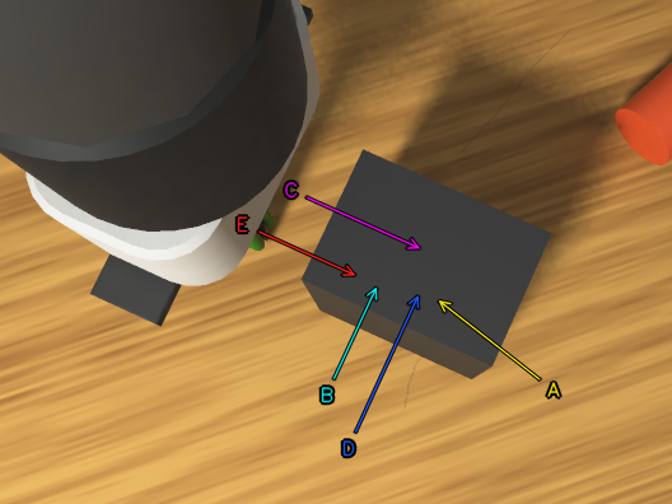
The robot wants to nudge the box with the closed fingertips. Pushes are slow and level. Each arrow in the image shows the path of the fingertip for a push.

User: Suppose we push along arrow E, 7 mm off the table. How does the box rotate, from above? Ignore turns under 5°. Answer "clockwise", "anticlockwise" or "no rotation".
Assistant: no rotation
